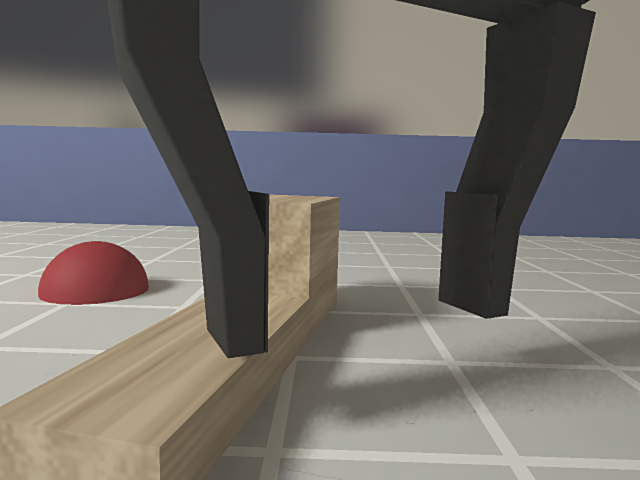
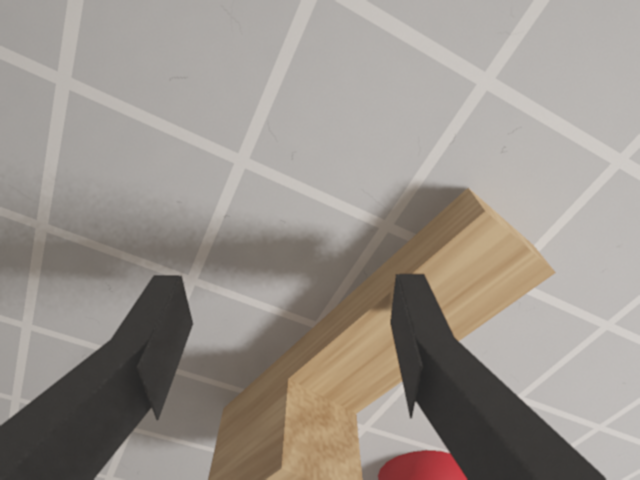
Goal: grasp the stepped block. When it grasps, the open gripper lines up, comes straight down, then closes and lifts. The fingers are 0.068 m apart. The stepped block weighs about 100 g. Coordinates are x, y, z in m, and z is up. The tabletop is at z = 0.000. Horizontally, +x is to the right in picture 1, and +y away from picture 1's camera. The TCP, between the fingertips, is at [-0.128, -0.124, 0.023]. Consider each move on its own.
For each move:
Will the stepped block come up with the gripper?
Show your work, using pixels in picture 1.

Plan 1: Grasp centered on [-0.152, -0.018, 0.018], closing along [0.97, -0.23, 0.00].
Open fingertips: [237, 258] and [365, 267]
Their height above the table: 0.018 m
Way in: clear.
The fingers overlap it by 0.034 m from their tips.
Width at the pads: 0.036 m
Once gripped, the pads press on it head-on.
Weight: about 100 g
Center of mass: [262, 286], 0.055 m horizontally from the middle of where it's gripped
The pads can hold that.
Answer: Yes

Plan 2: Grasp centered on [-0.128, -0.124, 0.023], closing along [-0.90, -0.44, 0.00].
Open fingertips: [253, 337] and [460, 309]
Their height above the table: 0.023 m
Way in: clear.
Between the pads: nothing. They close 0.006 m short of it.
Answer: No

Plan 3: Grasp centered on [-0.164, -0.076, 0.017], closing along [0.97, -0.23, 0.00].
Open fingertips: [183, 286] and [349, 300]
Their height above the table: 0.017 m
Way in: clear.
The fingers overlap it by 0.035 m from their tips.
Width at the pads: 0.036 m
Once gripped, the pads press on it head-on.
Weight: about 100 g
Center of mass: [262, 286], 0.003 m horizontally from the middle of where it's gripped
The pads can hold that.
Answer: Yes
